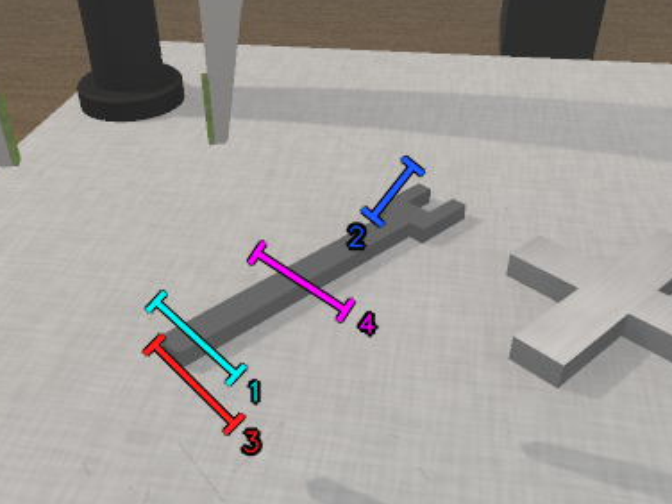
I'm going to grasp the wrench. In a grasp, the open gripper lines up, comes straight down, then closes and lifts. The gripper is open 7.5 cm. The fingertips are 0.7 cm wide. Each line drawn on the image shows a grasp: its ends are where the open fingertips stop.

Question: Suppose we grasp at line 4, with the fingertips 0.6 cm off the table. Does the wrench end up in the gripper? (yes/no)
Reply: yes
